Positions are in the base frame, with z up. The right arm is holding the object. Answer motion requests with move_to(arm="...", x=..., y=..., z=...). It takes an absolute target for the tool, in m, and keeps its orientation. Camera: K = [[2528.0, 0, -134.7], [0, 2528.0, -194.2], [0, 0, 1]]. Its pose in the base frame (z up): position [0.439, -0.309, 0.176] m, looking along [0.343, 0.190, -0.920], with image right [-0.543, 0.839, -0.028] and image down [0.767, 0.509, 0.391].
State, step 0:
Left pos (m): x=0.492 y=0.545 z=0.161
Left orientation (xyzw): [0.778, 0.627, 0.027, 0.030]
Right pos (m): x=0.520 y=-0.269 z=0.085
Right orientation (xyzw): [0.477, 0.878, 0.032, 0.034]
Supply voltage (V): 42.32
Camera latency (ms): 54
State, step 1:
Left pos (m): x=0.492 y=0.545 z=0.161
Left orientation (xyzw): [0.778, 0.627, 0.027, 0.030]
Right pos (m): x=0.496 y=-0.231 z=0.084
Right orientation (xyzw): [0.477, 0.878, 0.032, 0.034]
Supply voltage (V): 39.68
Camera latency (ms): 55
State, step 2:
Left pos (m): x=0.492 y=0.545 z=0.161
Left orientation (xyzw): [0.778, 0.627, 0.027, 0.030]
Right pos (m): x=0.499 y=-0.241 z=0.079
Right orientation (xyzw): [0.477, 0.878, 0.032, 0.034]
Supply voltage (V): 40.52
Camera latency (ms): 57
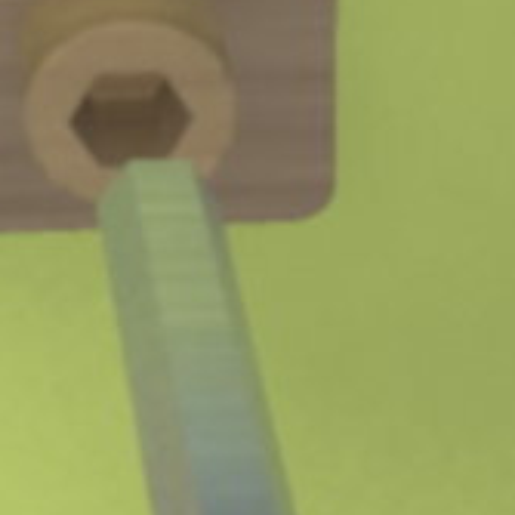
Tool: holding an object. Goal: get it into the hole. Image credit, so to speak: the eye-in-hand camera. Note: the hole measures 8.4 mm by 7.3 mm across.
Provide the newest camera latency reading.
57 ms

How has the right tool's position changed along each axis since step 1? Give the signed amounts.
x=0.003 y=-0.010 z=-0.005
